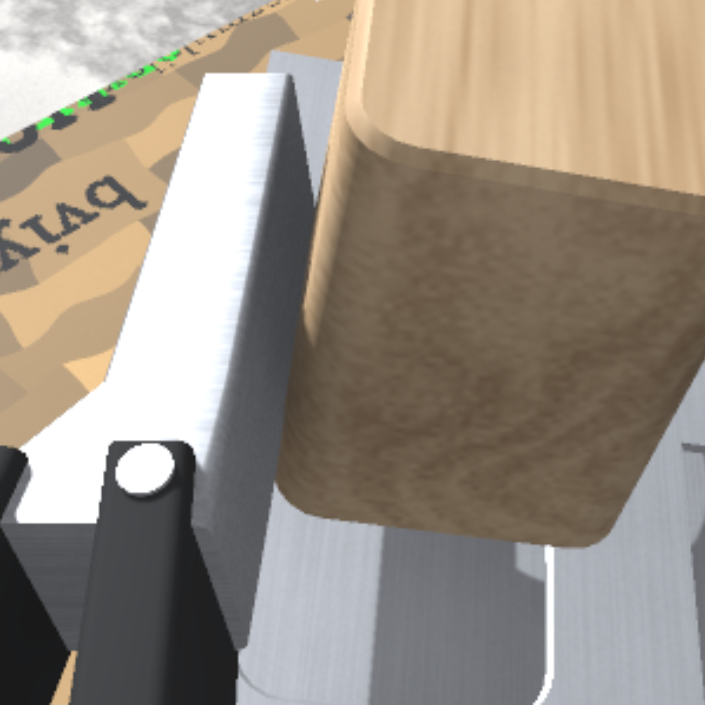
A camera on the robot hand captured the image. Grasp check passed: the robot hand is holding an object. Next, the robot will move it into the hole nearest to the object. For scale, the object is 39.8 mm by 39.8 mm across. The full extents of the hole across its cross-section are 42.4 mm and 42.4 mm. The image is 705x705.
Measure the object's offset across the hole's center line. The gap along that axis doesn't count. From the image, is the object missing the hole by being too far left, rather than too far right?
Yes

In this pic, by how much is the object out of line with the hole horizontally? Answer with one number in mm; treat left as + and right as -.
+0.7 mm

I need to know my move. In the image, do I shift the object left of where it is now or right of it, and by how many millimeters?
Right of it, 0.7 mm
